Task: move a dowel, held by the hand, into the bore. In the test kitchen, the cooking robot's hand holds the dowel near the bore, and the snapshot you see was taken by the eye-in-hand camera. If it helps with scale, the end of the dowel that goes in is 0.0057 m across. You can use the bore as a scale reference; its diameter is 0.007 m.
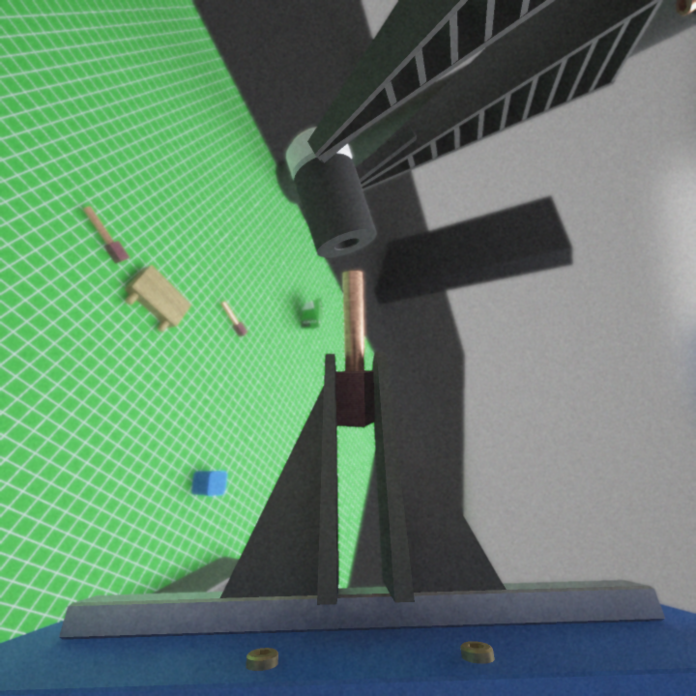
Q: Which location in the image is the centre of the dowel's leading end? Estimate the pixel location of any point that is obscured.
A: (352, 273)
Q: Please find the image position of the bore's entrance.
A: (346, 244)
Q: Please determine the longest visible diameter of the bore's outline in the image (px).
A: 24
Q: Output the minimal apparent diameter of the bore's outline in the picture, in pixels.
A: 8
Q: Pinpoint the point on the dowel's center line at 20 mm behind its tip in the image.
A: (354, 343)
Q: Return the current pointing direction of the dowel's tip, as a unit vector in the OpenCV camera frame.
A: [-0.02, -1.00, 0.03]
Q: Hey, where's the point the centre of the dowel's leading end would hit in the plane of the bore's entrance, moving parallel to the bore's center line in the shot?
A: (342, 243)
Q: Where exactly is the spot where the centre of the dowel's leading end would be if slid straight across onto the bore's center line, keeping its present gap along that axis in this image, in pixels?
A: (356, 273)
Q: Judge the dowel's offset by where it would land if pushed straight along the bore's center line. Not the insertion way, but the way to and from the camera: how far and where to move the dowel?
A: 1.8 mm farther from the camera
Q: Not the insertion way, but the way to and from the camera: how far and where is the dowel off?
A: 1.8 mm too close to the camera
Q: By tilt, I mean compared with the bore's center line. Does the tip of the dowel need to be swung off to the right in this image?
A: No.
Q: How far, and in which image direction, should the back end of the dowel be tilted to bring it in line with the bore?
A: 17° to the right
